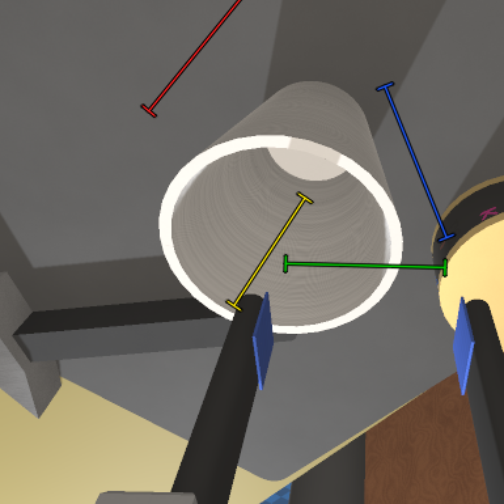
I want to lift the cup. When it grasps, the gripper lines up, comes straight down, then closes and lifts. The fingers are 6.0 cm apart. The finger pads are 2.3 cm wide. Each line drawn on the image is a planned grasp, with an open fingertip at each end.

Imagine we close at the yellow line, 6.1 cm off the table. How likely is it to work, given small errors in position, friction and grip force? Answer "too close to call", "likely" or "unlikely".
likely
